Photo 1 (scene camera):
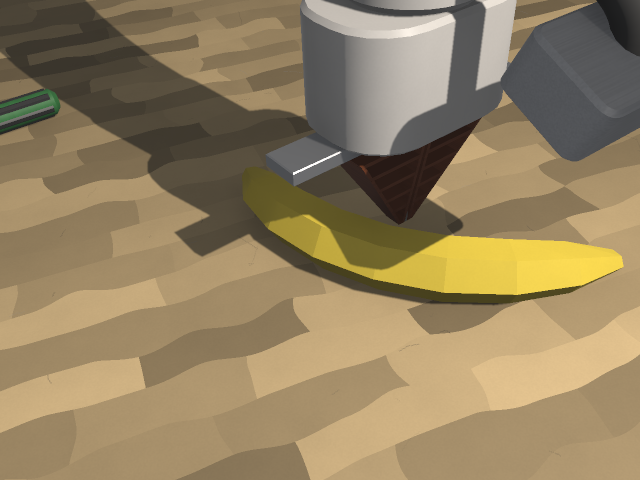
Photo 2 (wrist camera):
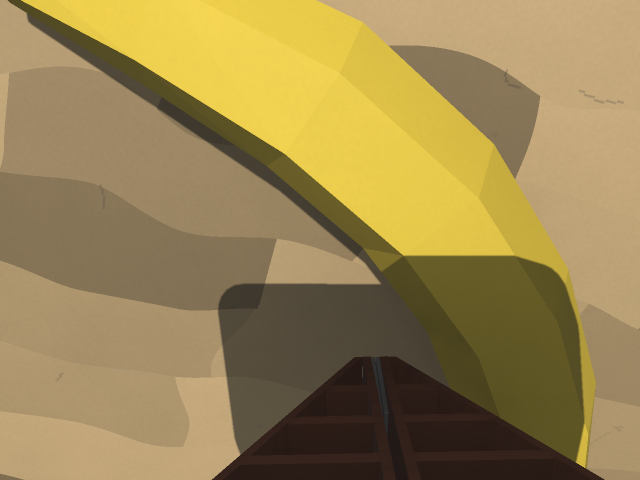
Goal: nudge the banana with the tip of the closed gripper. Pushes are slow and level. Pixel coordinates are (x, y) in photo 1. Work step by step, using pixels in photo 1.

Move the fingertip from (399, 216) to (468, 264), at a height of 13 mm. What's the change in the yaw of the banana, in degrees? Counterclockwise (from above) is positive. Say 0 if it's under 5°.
Center of mass: (393, 244)
Looking along the push, its line passes 13 mm left of the center of mass.
Pushing on the left turns it clockwise.
Answer: -8
